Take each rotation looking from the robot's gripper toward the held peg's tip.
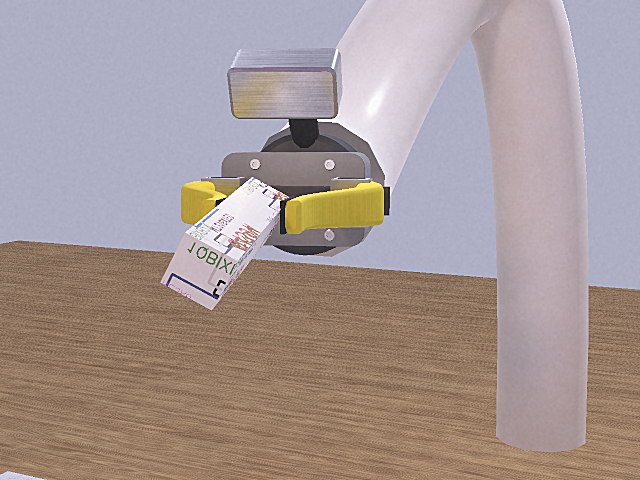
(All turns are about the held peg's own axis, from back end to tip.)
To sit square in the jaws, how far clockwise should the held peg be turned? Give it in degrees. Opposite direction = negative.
28
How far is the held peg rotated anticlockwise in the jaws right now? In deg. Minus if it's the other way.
28
